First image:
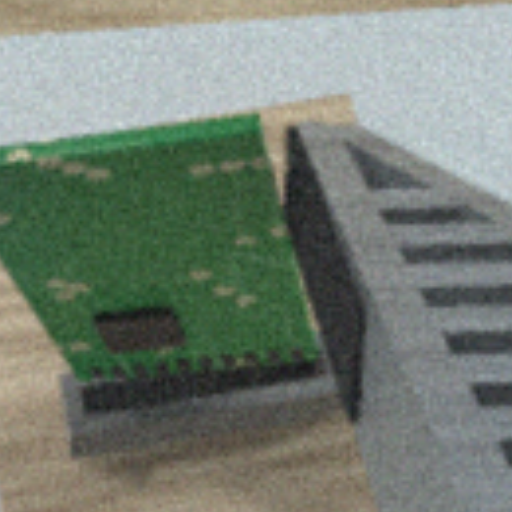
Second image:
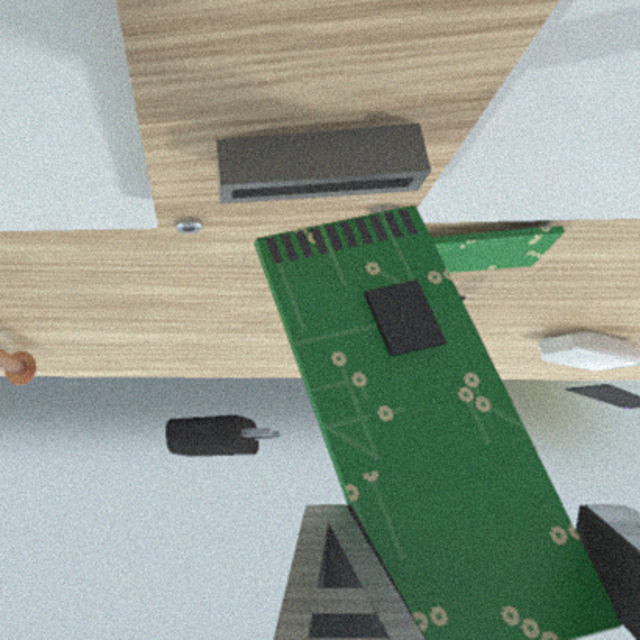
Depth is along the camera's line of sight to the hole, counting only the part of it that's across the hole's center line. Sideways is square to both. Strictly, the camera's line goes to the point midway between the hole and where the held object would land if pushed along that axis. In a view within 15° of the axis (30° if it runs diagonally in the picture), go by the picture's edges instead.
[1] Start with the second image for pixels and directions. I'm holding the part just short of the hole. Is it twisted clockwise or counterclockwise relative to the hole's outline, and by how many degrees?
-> Clockwise, 8 degrees.
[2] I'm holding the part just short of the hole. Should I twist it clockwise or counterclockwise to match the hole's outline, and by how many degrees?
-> Counterclockwise, 8 degrees.
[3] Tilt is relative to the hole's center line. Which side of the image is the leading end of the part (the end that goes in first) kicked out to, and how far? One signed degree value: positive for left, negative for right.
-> 12°
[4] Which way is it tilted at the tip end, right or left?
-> left
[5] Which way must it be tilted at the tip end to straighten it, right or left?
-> right
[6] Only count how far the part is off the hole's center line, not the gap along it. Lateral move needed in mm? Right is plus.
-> -1.0 mm
